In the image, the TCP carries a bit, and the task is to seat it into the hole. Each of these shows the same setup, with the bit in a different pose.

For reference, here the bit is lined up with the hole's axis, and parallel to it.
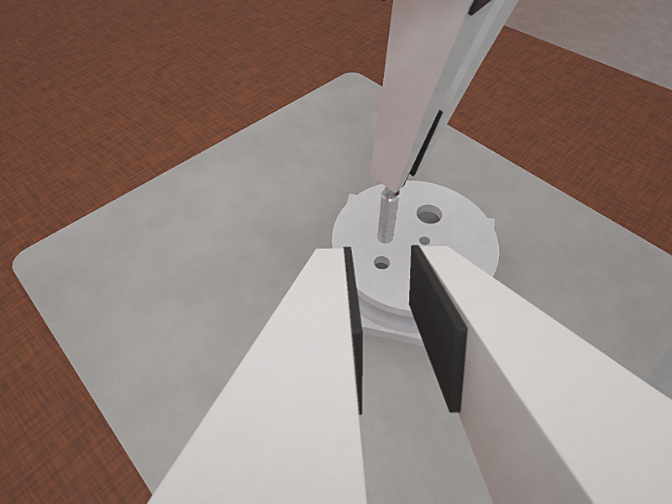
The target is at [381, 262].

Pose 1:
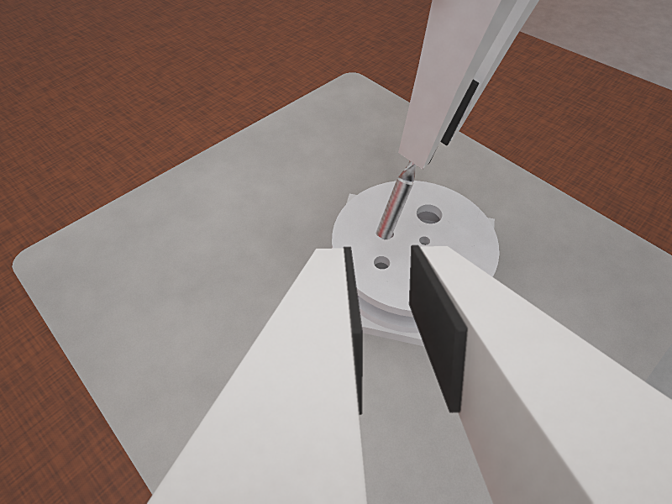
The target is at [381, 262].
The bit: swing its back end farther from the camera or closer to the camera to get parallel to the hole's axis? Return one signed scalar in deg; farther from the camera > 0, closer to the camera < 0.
-25
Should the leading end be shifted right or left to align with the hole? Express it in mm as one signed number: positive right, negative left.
1.5
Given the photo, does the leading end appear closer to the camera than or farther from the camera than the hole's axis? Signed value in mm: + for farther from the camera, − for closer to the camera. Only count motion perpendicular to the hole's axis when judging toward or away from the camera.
0.7
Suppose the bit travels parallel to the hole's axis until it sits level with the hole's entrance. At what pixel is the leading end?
[379, 261]

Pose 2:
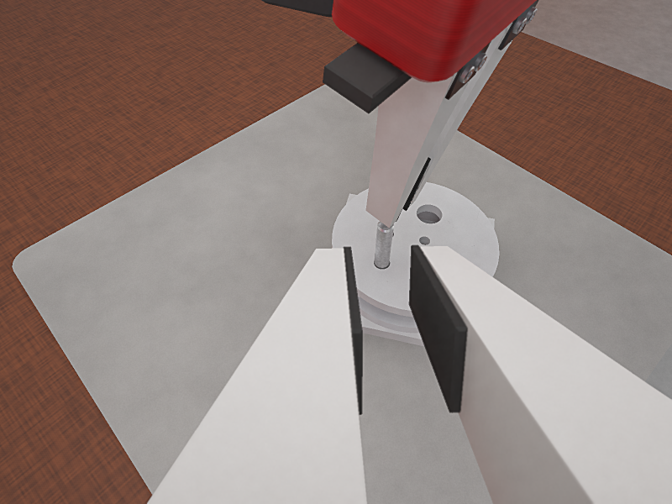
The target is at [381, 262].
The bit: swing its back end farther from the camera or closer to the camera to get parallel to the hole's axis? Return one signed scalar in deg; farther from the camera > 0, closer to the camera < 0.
1
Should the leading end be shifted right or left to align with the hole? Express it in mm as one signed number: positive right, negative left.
0.2
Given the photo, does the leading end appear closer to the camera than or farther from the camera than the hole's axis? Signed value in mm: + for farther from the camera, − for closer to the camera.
-0.1
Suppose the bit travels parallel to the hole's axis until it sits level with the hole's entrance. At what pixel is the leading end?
[381, 262]

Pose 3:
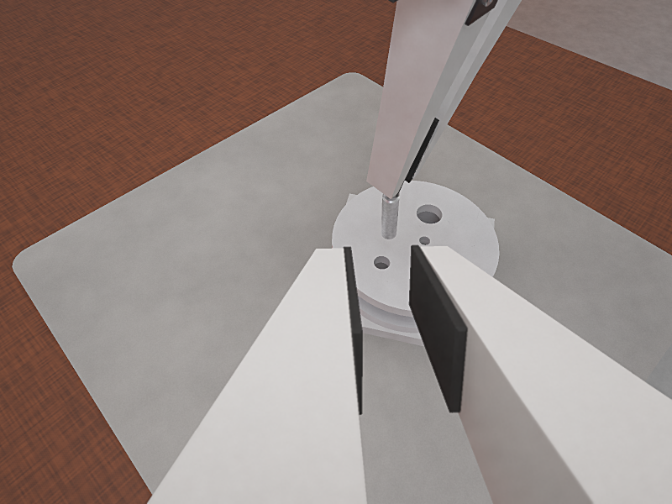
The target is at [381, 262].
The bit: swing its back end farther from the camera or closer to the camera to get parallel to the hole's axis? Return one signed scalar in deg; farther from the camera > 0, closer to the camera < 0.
5
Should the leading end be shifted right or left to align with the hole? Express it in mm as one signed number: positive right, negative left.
-1.9
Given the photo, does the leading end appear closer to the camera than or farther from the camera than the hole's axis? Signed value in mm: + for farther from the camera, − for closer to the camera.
10.6
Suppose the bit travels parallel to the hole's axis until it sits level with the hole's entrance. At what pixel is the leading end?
[386, 249]

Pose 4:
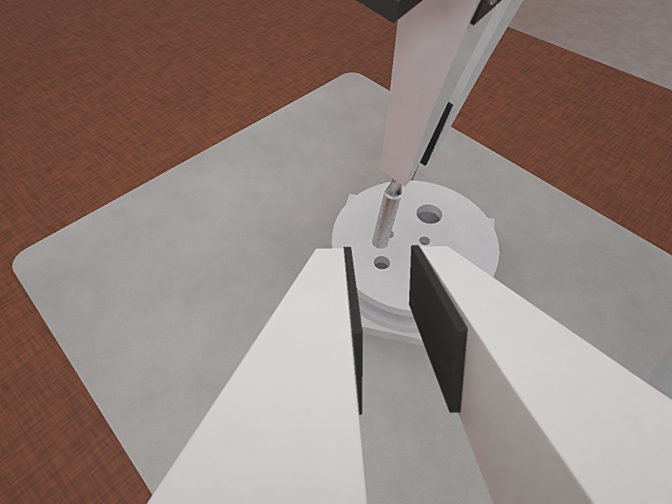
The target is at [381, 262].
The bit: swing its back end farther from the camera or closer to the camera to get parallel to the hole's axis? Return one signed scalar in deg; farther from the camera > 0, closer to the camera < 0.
-11
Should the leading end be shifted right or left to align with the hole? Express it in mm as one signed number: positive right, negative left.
2.8
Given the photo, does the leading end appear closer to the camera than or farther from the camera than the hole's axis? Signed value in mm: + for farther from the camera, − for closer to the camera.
-3.4
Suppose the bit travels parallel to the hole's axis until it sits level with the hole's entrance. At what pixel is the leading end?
[376, 266]

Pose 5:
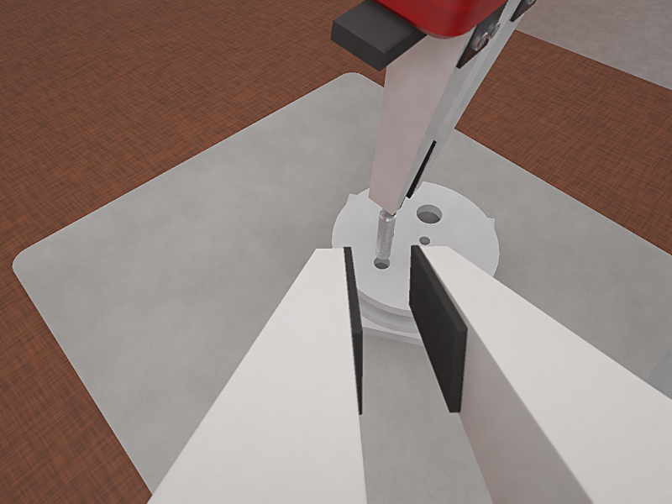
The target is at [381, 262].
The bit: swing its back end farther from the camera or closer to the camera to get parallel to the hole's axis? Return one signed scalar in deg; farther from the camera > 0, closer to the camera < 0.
0
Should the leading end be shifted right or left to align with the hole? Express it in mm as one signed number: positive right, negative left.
0.2
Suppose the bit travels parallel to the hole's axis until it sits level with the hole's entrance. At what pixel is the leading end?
[381, 262]

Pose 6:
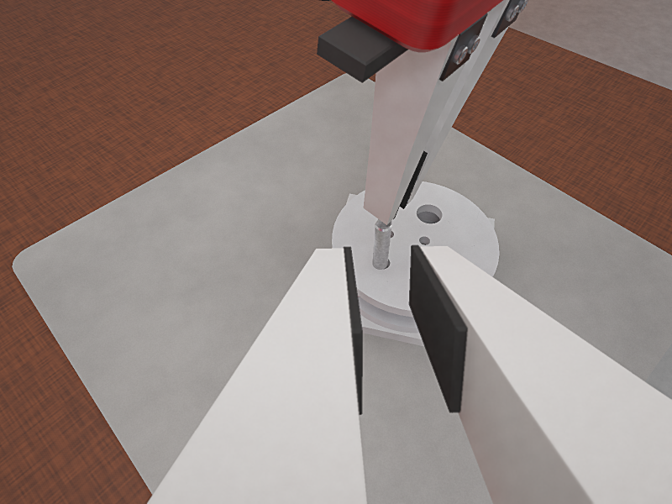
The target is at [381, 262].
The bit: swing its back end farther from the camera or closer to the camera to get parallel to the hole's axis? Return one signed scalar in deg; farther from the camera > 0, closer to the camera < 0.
-2
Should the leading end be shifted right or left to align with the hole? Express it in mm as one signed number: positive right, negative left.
1.1
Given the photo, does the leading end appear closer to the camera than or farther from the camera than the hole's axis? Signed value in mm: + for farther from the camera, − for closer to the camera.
-2.2
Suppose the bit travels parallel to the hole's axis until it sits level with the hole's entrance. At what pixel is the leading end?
[379, 265]

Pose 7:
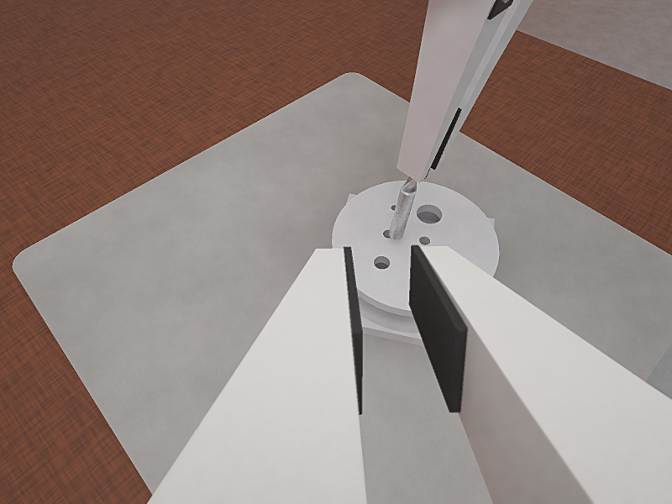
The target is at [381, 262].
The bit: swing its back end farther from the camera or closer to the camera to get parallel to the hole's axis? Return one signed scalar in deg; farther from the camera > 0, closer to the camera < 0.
-10
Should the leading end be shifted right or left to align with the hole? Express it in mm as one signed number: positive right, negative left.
-6.3
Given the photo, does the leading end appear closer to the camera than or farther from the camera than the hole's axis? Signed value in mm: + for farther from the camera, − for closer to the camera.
20.9
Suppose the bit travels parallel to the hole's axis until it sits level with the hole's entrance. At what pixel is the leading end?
[395, 238]
